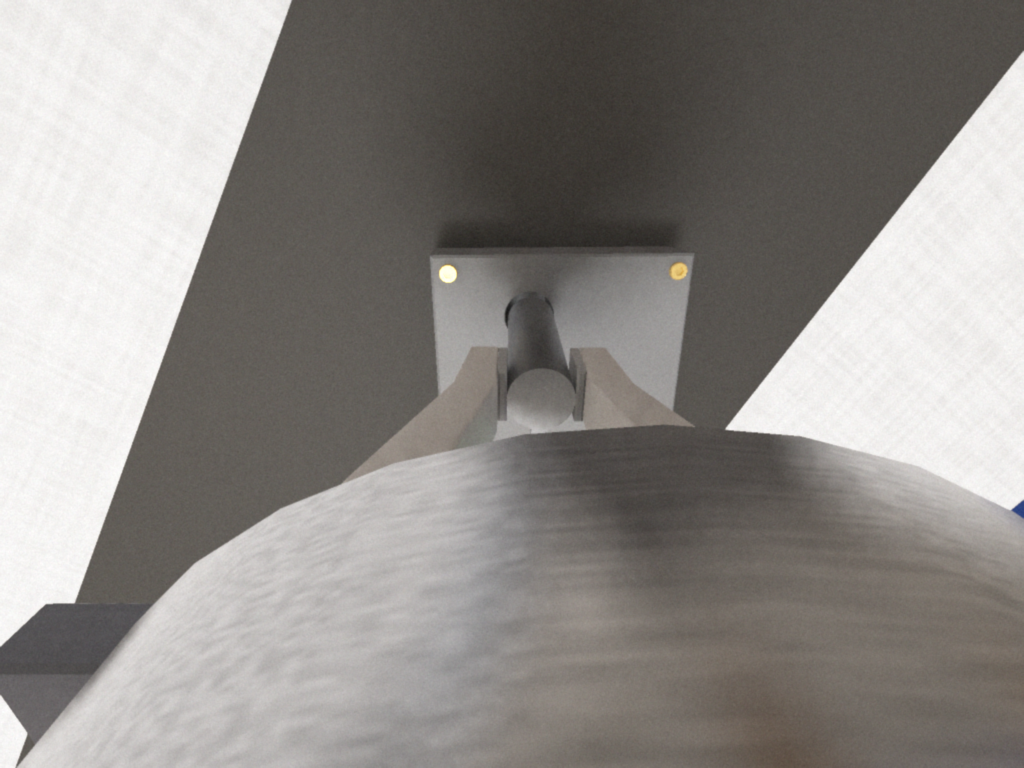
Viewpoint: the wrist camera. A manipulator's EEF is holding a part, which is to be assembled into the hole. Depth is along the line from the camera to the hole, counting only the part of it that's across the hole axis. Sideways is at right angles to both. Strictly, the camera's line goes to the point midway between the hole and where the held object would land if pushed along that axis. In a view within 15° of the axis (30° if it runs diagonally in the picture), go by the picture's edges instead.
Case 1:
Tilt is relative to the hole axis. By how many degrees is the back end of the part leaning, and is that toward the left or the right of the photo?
5.6°, toward the left.

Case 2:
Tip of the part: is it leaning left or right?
Right.

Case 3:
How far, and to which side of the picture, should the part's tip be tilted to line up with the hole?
5.6° to the left
